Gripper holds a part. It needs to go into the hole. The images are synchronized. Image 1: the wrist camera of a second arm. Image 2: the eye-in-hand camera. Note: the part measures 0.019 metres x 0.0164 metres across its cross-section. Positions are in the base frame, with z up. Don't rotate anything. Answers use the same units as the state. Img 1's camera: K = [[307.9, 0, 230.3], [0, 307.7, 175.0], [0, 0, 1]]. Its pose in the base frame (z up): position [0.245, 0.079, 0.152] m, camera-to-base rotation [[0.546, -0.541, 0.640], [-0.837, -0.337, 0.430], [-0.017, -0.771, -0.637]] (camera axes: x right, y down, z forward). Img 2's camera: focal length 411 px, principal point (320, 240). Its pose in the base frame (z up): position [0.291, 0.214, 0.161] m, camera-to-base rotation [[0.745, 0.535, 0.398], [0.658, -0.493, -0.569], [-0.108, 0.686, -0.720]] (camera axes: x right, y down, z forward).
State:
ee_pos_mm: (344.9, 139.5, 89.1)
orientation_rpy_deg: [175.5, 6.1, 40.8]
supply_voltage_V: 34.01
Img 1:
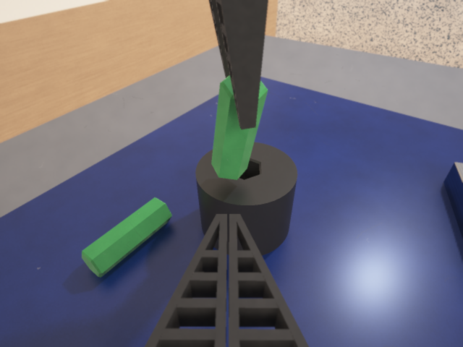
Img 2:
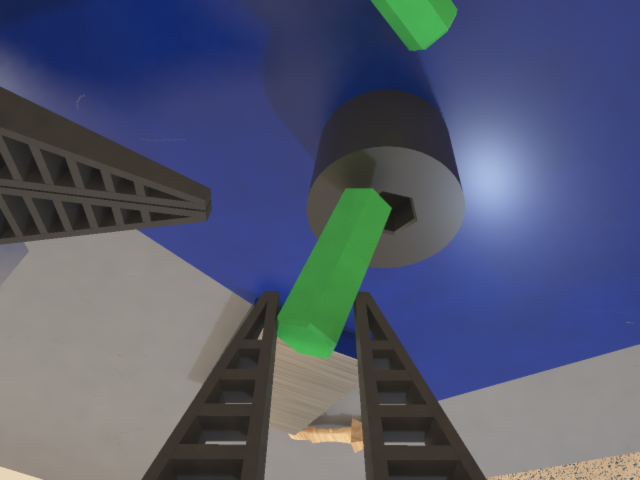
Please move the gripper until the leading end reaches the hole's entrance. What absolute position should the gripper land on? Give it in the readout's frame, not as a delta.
(358.4, 137.9, 80.5)
